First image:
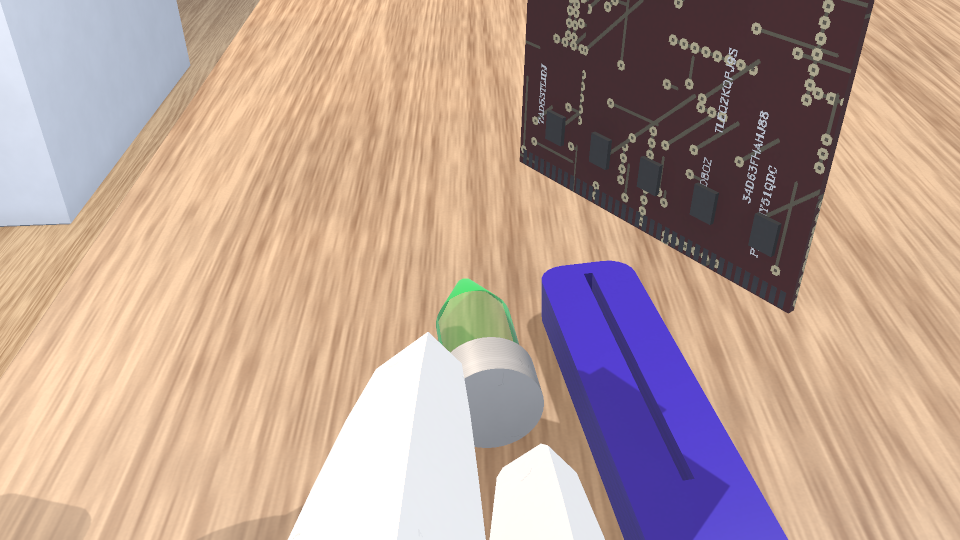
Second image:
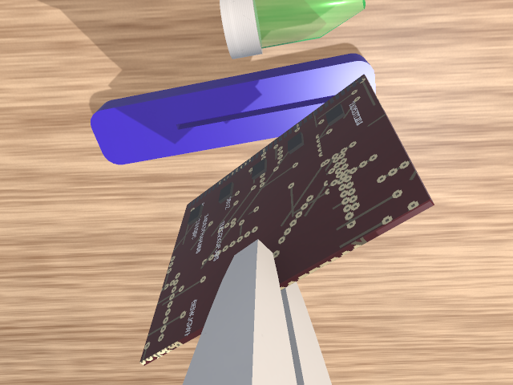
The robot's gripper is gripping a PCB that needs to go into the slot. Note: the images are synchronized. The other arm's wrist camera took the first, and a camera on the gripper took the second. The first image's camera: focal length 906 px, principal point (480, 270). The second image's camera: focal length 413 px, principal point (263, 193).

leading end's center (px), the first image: (639, 227)
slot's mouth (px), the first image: (630, 360)
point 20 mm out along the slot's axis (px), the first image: (635, 288)
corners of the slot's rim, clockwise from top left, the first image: (584, 275), (593, 274), (692, 475), (681, 477)
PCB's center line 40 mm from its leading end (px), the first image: (664, 42)
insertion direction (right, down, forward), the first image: [0.04, 0.84, 0.54]
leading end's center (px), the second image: (267, 147)
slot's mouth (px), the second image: (267, 110)
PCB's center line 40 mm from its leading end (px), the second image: (265, 222)
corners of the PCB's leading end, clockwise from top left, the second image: (190, 201), (359, 77), (362, 81), (193, 204)
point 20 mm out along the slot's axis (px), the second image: (267, 129)
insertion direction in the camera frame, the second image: [0.01, -0.52, 0.85]
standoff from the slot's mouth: 0.0354 m
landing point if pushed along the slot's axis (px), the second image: (267, 110)
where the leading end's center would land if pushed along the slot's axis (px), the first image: (630, 360)

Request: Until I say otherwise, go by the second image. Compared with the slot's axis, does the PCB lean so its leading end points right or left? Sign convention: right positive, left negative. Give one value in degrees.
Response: +1

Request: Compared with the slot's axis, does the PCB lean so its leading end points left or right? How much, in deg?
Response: right, 1°

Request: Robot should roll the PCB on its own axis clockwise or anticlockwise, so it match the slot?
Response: clockwise

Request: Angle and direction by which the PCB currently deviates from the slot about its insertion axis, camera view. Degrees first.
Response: 29° counterclockwise

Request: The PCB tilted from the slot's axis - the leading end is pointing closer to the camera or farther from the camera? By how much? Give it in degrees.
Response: closer, 3°

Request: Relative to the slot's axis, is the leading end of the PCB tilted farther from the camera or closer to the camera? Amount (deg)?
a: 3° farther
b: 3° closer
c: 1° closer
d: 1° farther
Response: b
